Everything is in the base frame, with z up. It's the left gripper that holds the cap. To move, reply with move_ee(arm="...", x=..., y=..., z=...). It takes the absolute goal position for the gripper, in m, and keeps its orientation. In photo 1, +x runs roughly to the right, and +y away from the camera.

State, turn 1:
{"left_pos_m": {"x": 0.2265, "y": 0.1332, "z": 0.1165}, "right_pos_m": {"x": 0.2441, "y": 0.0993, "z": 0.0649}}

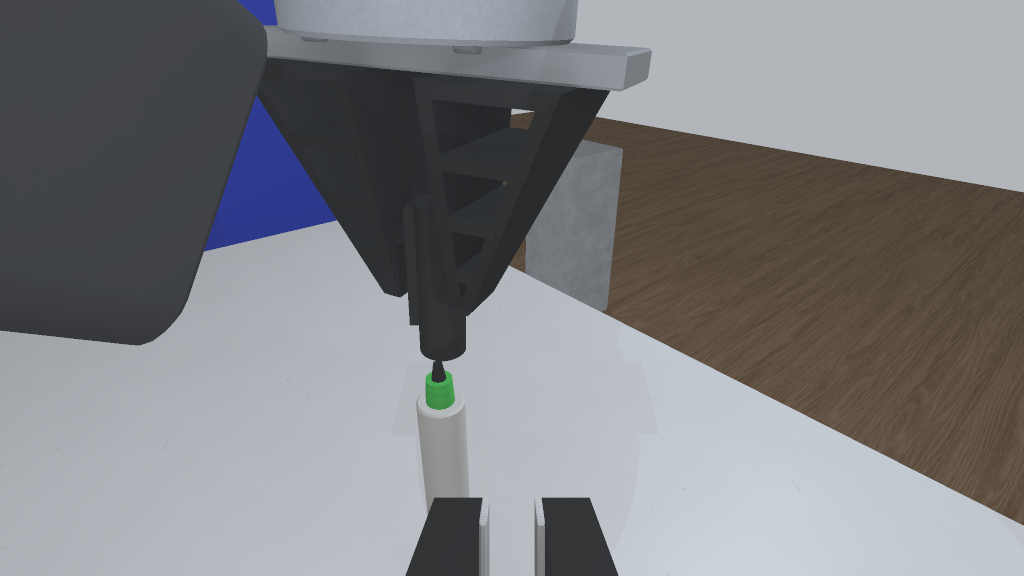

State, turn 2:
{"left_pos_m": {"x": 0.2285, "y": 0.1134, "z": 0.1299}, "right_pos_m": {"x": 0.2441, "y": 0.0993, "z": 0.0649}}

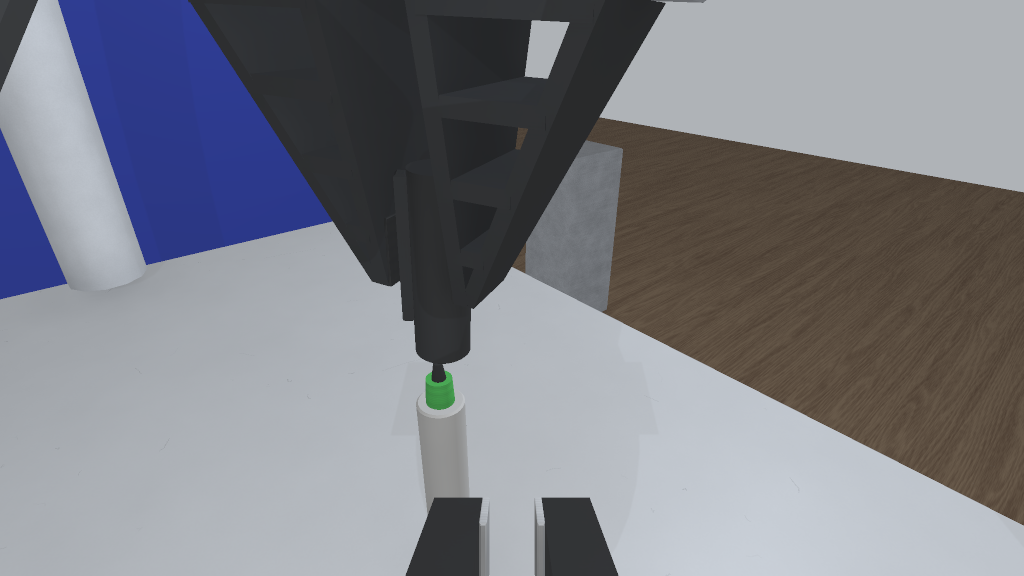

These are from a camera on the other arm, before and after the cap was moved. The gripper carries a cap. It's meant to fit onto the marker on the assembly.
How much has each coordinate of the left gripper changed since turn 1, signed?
{"x": 0.0020, "y": -0.0198, "z": 0.0134}
